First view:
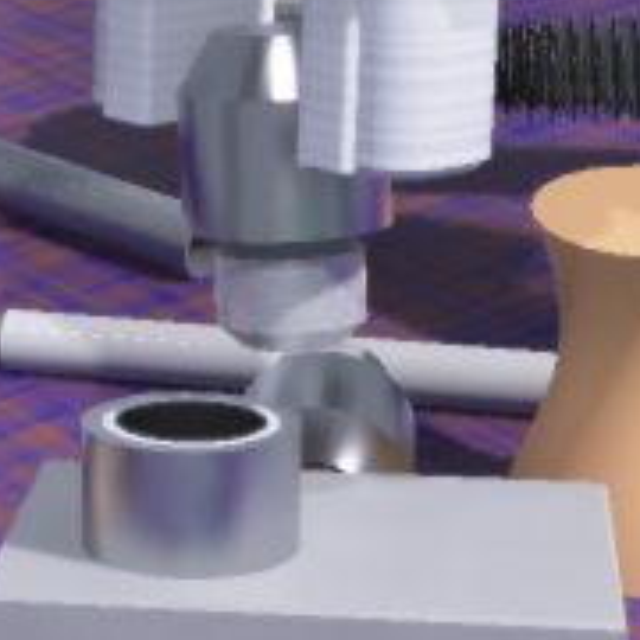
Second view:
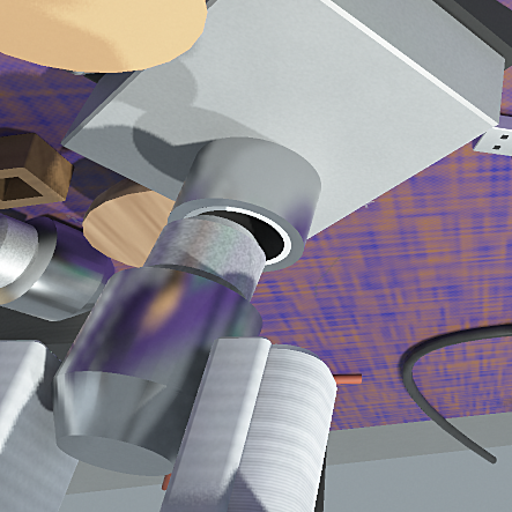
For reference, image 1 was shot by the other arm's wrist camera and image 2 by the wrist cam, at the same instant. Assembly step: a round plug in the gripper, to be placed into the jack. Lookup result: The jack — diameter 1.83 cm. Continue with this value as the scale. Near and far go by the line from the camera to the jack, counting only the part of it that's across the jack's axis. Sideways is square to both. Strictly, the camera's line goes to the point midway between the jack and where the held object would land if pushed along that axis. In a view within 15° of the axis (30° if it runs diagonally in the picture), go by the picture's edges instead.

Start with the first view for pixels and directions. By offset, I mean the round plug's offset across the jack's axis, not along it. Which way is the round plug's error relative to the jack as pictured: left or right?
Right
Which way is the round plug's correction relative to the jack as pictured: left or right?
Left
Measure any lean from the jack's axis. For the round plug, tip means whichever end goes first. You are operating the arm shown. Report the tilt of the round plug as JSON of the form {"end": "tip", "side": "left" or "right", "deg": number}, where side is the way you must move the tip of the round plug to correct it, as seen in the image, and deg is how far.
{"end": "tip", "side": "left", "deg": 3}
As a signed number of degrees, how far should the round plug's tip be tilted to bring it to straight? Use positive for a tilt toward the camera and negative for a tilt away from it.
-3°
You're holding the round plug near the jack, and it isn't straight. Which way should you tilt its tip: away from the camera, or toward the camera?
away
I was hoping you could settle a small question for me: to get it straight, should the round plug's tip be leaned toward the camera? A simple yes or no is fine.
No
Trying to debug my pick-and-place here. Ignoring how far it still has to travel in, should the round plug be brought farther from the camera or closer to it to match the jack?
Closer
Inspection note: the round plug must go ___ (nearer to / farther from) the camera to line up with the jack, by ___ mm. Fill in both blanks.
Nearer to, 6.5 mm
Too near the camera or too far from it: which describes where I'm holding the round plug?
Too far from it.
